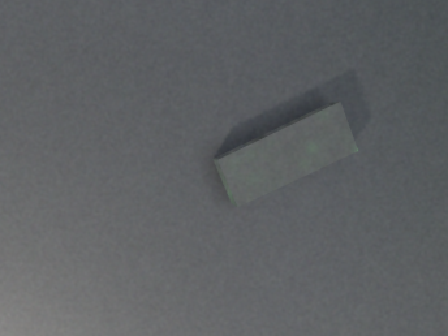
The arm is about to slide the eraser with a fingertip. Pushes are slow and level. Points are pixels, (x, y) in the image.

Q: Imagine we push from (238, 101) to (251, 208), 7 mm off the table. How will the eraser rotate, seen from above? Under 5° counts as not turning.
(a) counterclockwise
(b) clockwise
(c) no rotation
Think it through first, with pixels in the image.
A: In the image, it goes mostly down.
The center of mass is at (283, 154).
The push's line passes left of the center of mass.
Pushing down, left of the center of mass, turns it counterclockwise.
Answer: a
